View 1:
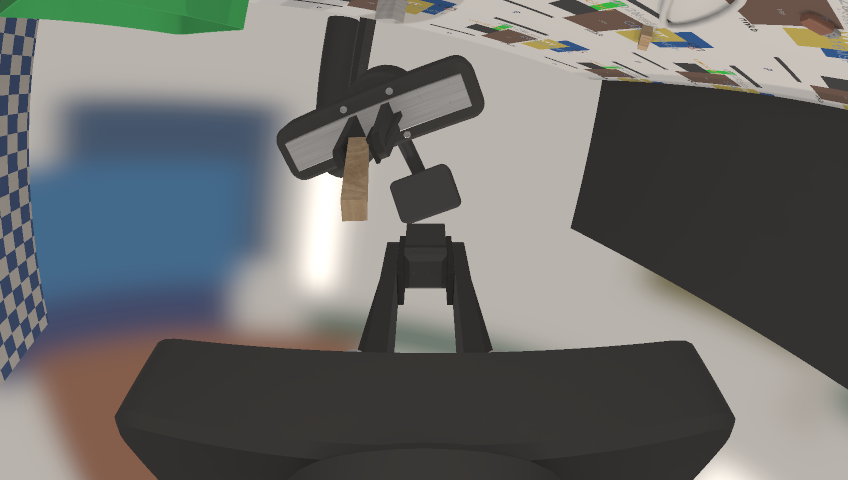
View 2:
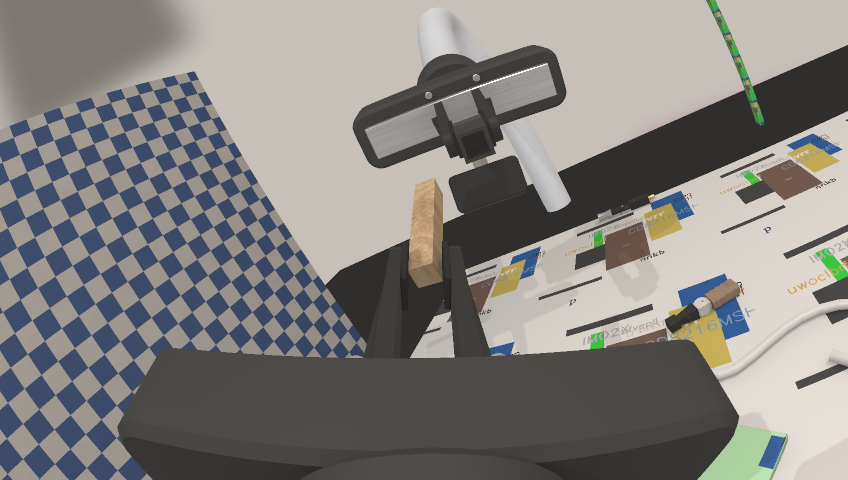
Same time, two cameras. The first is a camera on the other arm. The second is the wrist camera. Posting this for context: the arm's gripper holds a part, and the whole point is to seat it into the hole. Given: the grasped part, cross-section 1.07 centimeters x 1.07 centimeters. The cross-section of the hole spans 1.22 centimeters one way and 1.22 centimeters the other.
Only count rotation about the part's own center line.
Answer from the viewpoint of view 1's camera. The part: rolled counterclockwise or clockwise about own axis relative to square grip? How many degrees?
23 deg clockwise
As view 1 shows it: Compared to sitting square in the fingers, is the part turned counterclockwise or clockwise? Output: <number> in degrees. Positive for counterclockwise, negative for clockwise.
-23
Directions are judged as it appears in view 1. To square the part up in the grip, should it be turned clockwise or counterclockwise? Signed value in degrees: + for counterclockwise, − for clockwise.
23
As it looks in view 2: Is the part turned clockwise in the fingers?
No
